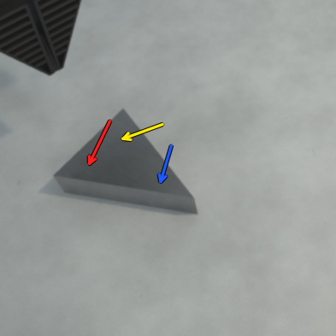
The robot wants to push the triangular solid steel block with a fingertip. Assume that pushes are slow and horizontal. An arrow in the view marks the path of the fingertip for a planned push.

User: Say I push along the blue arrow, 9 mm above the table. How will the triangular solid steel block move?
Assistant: It slides, and turns clockwise by about 25° (seen from above).
